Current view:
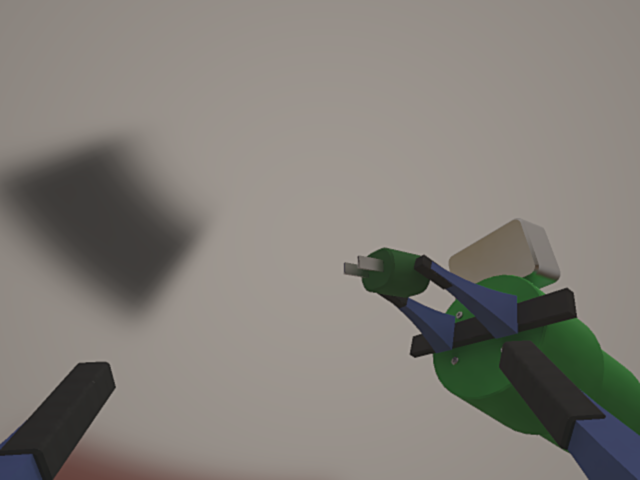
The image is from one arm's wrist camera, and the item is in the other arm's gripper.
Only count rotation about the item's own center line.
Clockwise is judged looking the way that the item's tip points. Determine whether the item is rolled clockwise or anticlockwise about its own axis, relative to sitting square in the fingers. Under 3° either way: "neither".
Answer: anticlockwise
